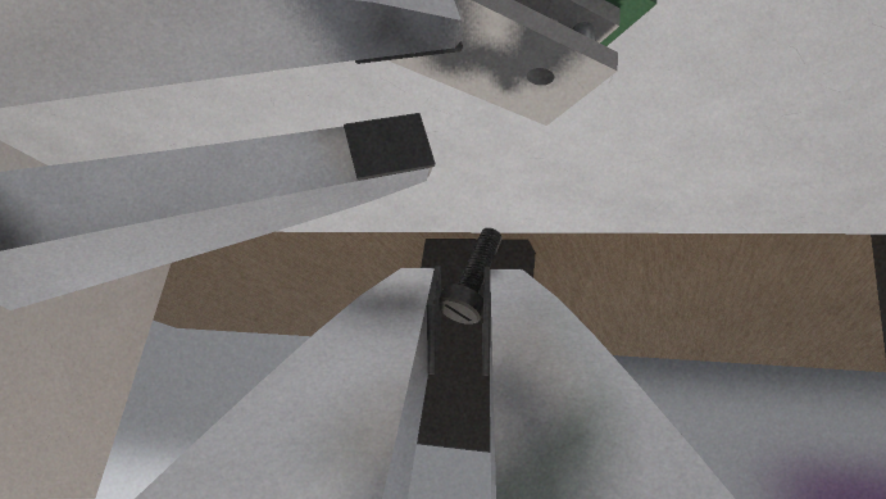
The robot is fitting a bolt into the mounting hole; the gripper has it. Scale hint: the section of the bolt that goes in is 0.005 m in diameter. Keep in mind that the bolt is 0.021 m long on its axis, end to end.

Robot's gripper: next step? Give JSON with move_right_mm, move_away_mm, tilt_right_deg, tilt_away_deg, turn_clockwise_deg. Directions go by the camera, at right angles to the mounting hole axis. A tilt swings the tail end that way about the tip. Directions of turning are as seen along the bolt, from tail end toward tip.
{"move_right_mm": 6.8, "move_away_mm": -13.7, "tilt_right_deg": 14, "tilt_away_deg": 13, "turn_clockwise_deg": 0}
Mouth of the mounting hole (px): (540, 76)
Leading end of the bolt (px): (492, 233)
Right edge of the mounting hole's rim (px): (554, 78)
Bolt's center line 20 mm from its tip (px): (459, 309)
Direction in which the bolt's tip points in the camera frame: [0.34, -0.78, 0.53]
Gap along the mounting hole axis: 33 mm
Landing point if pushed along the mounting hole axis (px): (507, 109)
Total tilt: 18.6°
